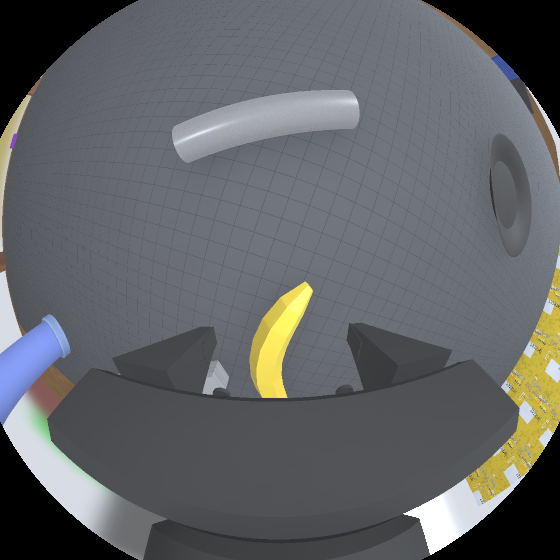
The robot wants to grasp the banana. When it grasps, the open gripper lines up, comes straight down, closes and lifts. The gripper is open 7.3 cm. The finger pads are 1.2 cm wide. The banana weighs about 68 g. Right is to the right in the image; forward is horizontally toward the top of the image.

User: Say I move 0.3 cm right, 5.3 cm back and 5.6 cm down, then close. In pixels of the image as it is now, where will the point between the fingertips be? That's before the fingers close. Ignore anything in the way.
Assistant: (284, 349)

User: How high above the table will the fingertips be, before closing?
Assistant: 0.9 cm

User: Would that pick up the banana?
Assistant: Yes.
